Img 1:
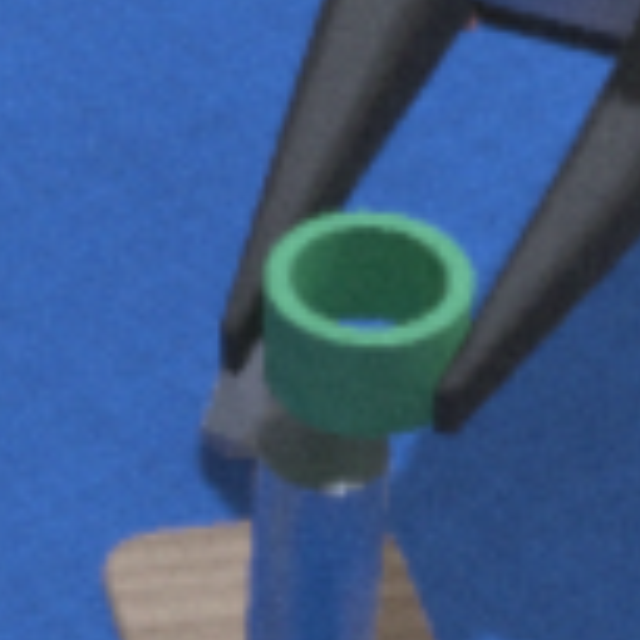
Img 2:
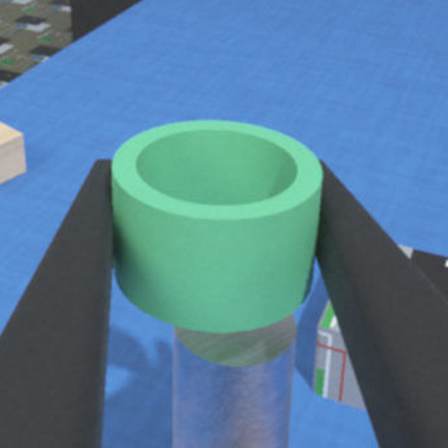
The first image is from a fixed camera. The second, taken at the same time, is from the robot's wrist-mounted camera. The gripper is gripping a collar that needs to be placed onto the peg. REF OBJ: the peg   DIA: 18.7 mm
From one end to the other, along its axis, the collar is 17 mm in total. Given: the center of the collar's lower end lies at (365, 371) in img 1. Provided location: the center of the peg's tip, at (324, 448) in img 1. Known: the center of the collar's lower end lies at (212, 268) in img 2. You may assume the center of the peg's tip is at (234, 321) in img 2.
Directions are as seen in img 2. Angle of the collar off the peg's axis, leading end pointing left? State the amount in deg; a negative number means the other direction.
1

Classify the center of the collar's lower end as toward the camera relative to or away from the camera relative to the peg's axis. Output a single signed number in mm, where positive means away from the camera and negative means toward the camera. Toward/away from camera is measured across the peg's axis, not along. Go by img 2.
-4

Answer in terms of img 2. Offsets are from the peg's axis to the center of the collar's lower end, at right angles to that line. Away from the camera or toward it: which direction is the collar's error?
Toward the camera.

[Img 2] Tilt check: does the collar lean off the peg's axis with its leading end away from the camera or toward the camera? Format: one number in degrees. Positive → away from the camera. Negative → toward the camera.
-2

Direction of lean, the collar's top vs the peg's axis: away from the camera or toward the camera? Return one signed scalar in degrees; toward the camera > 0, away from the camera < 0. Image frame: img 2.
-2

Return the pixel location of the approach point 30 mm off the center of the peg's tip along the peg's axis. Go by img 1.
(338, 277)

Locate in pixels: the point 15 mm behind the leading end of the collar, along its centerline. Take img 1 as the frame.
(368, 287)

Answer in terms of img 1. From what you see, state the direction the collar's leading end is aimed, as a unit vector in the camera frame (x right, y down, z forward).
[0.01, 0.81, 0.58]

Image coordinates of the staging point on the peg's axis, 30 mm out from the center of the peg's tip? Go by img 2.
(240, 149)

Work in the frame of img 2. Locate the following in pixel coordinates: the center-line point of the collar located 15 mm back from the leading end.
(215, 175)

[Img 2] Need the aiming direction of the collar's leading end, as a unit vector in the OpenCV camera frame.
[0.00, 0.93, 0.36]

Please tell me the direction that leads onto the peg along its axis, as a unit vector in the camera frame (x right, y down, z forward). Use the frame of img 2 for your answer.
[0.02, 0.92, 0.39]

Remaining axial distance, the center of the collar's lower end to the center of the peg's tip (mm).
13 mm

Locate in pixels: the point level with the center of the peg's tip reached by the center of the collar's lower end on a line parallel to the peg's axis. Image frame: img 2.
(211, 337)

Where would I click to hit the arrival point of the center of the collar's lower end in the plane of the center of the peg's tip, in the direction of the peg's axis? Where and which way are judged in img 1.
(359, 441)

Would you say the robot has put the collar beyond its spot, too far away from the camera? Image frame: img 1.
Yes

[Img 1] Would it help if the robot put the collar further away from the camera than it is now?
No
